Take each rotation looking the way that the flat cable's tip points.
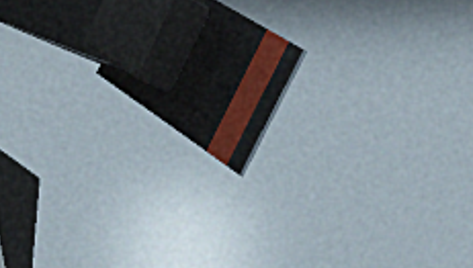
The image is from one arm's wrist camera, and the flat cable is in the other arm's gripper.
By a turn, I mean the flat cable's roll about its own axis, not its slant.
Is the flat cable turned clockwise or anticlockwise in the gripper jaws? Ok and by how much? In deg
Clockwise, 1°
